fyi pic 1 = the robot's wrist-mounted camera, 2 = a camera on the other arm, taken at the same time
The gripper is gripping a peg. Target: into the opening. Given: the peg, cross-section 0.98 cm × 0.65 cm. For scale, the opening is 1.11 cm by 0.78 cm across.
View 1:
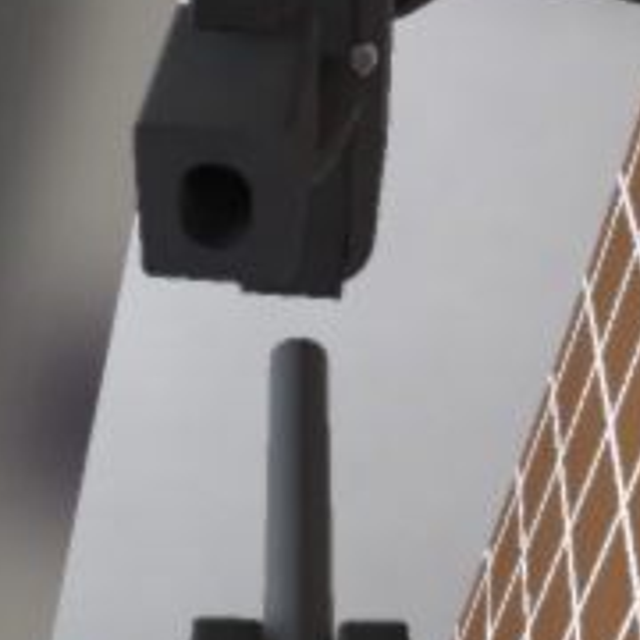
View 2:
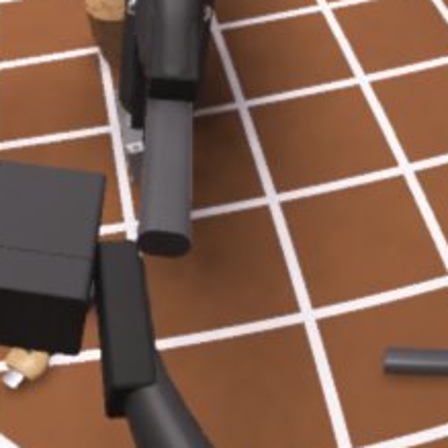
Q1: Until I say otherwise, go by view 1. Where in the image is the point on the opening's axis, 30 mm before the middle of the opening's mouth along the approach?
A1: (164, 407)
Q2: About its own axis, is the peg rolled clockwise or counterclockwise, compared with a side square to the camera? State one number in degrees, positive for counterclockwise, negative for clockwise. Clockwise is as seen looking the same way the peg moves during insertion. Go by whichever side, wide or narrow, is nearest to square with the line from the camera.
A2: 1
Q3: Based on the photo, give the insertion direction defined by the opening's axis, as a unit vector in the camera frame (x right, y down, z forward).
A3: [0.13, -0.51, 0.85]
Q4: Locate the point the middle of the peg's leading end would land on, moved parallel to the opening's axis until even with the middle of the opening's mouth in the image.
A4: (299, 367)
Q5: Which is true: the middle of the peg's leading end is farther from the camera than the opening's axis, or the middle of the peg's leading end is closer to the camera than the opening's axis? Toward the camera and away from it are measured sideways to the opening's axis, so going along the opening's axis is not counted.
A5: farther
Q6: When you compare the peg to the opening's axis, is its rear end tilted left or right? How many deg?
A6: right, 6°
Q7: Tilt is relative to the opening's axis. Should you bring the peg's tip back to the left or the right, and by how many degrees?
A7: The right, 6°
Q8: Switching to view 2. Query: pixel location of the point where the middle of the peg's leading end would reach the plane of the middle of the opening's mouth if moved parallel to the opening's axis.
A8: (163, 246)
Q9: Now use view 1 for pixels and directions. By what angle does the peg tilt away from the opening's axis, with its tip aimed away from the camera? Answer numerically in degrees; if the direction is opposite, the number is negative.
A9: 1
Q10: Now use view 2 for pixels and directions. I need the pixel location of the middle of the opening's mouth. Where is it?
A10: (45, 199)
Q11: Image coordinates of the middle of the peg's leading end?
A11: (163, 244)
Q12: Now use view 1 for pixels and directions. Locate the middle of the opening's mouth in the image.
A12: (215, 207)
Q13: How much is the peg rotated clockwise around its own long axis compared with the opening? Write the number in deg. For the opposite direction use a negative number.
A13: -2
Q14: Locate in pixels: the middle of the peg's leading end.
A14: (299, 370)
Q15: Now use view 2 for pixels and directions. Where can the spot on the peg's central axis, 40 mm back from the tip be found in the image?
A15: (169, 112)
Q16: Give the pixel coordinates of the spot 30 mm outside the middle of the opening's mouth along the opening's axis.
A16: (69, 86)
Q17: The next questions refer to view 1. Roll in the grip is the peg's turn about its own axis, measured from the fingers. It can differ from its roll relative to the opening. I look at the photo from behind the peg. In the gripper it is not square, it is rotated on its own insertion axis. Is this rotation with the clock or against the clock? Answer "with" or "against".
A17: against
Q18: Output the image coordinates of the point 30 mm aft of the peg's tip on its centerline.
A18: (299, 576)
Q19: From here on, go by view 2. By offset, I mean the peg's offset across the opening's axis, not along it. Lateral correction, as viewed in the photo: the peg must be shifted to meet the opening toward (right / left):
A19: Left
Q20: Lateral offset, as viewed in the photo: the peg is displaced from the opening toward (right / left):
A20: Right
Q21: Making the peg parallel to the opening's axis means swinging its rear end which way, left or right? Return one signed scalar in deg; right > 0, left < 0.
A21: 0
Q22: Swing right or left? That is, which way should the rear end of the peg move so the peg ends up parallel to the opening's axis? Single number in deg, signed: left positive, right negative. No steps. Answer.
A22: 0
